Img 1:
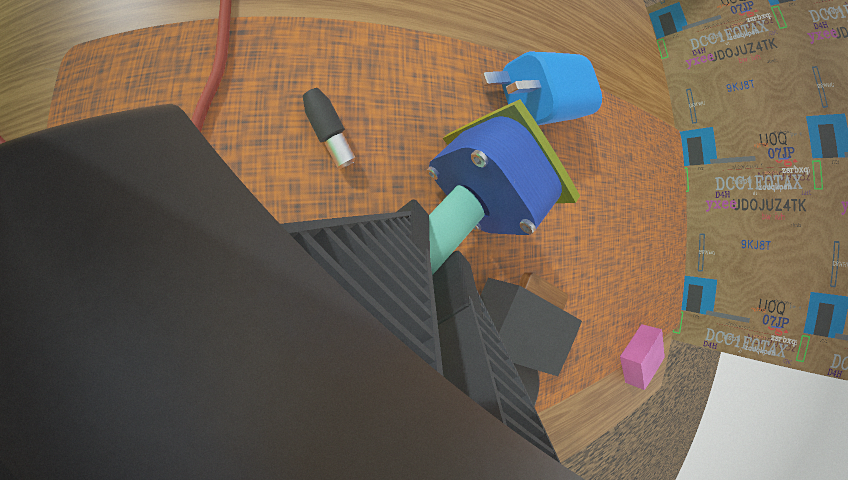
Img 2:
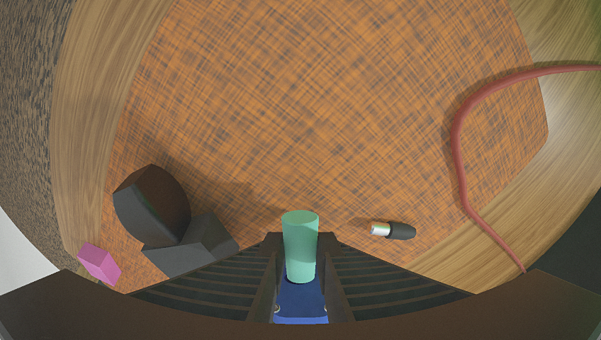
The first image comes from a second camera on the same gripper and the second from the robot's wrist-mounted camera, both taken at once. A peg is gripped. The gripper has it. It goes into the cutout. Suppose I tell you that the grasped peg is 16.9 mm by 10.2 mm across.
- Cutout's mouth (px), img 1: [475, 201]
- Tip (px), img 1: [471, 200]
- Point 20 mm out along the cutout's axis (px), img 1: [443, 235]
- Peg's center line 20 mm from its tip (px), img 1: [439, 235]
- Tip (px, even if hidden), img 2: [300, 276]
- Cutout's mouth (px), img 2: [298, 277]
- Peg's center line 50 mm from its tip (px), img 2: [300, 221]
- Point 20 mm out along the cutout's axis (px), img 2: [297, 259]
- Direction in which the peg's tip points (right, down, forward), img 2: [0.01, 0.84, 0.54]
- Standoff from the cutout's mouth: 1.5 mm
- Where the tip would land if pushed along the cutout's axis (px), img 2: [300, 277]
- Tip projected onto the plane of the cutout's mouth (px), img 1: [473, 197]
